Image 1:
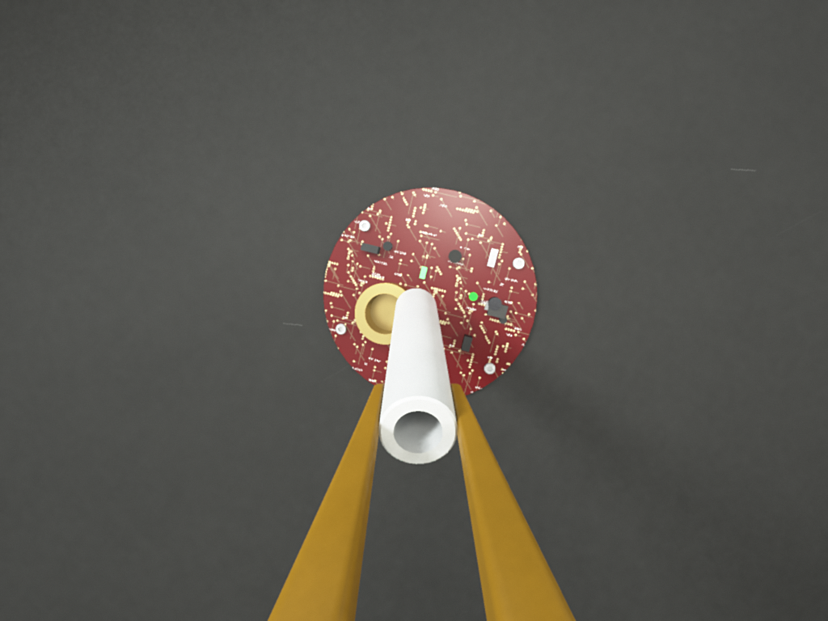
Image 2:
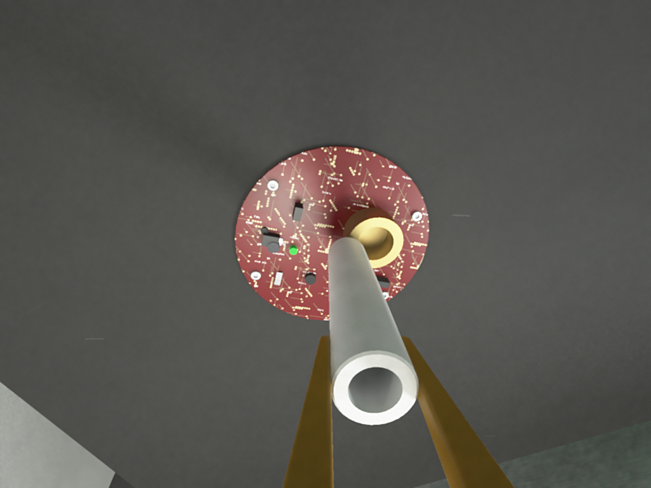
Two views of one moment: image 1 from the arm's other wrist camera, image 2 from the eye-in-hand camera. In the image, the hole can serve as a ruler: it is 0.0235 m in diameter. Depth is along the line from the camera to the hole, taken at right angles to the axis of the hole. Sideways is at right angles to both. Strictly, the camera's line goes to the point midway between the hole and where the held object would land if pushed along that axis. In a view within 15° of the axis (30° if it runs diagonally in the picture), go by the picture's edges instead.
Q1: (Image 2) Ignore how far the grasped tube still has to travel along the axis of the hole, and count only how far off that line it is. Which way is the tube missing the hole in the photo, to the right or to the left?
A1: It's missing it to the left.

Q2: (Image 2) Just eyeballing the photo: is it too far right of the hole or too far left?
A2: It's too far left.

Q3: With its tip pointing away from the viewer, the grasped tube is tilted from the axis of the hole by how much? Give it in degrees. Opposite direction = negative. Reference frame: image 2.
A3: 14

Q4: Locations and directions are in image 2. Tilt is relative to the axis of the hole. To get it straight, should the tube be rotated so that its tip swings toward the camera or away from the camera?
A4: Toward the camera
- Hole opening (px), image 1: (384, 313)
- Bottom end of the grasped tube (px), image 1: (416, 308)
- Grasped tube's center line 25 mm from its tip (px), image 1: (416, 323)
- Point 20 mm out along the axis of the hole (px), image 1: (378, 317)
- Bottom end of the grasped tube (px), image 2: (346, 255)
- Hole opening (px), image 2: (375, 244)
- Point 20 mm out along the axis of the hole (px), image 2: (383, 260)
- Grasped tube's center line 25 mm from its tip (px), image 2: (349, 269)
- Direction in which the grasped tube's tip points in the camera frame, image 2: [0.00, -0.26, 0.96]
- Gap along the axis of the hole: 5.8 mm
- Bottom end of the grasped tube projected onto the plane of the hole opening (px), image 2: (345, 250)
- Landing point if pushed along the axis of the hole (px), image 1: (417, 307)
